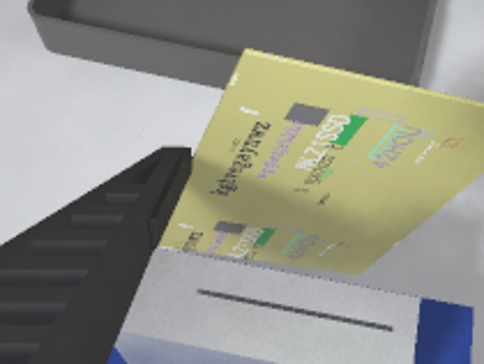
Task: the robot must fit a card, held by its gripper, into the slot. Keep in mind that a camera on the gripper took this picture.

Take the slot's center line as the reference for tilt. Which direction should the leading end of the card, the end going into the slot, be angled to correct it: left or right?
right
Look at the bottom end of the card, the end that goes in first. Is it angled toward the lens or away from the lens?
away
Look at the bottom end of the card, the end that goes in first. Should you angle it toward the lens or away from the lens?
toward
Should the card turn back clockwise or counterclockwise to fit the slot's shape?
clockwise
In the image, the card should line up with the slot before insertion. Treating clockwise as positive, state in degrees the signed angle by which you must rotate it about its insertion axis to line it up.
+11°
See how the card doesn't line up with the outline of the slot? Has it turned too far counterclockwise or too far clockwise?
counterclockwise
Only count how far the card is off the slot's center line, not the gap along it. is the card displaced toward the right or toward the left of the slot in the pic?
toward the left
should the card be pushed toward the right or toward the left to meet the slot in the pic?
toward the right
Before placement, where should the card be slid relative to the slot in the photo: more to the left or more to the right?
It should be slid more to the right.
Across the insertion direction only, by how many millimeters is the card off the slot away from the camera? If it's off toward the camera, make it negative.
+6 mm
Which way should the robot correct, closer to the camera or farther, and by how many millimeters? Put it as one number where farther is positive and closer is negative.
-6 mm
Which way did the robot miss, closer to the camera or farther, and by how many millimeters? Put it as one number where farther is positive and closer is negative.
+6 mm
